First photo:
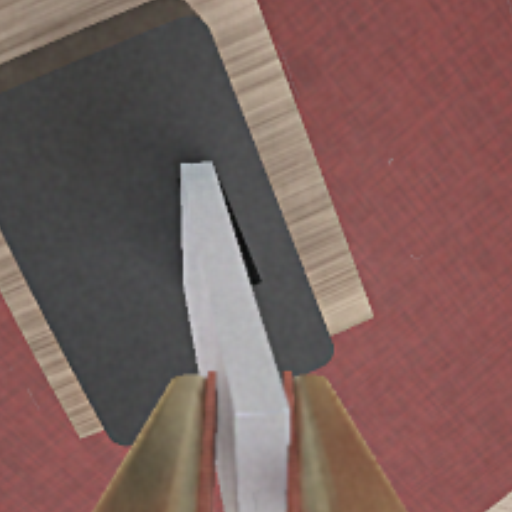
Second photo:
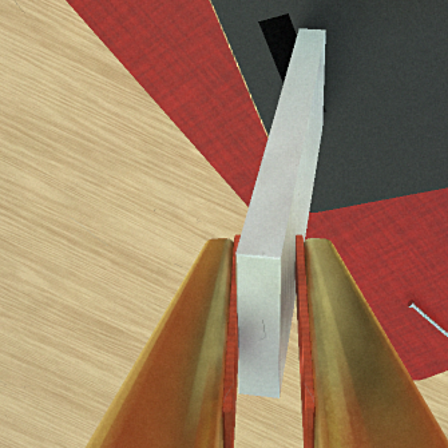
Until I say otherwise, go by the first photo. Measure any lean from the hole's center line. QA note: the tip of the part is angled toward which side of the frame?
Right
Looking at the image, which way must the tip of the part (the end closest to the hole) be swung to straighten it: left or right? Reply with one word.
left
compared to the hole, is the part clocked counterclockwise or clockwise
clockwise
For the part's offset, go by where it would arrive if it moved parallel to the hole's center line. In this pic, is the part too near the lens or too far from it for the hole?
Too near
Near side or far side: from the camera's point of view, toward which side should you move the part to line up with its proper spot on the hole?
Far side
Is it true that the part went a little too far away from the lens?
No
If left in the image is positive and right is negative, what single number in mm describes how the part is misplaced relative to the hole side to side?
+3.7 mm
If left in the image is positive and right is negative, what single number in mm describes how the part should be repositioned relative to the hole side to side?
-3.7 mm
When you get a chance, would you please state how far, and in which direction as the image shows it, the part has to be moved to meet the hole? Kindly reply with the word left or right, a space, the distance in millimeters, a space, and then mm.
right 3.7 mm
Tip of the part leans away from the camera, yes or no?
No
